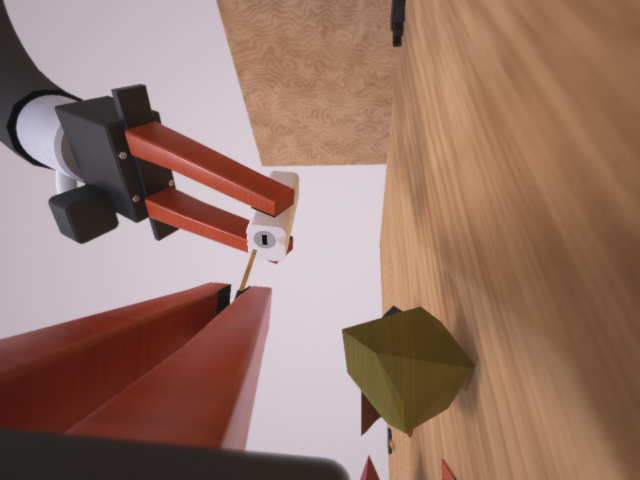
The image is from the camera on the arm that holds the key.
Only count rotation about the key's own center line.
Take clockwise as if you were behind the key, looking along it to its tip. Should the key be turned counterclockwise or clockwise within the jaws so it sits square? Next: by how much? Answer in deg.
counterclockwise, 18 deg

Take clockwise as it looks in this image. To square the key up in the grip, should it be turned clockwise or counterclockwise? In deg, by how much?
counterclockwise, 18 deg

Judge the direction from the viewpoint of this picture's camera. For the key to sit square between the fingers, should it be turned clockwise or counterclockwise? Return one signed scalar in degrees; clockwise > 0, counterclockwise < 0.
-18
